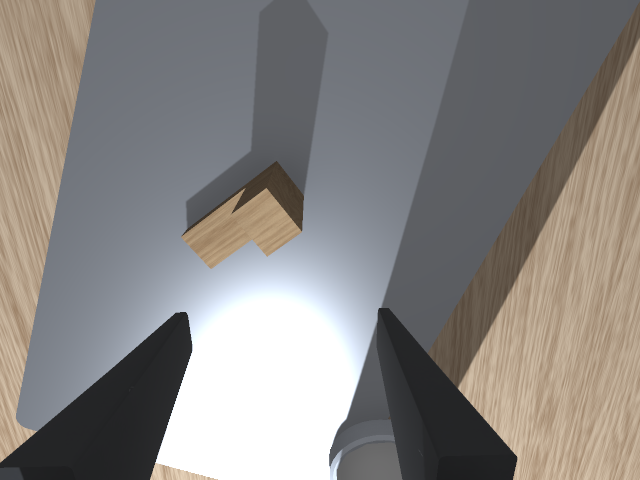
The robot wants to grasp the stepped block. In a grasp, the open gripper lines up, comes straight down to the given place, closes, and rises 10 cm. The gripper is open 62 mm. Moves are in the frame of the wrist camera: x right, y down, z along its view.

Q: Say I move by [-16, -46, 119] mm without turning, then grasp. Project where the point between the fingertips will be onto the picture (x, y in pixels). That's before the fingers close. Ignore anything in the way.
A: [274, 212]

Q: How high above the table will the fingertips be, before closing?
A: 43 mm

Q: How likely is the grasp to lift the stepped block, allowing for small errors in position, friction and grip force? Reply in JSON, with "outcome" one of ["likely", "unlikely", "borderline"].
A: {"outcome": "likely"}

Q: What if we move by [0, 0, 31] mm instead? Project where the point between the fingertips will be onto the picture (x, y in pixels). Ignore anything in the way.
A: [290, 312]

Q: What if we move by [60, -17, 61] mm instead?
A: [420, 267]

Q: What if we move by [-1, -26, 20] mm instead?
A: [286, 249]
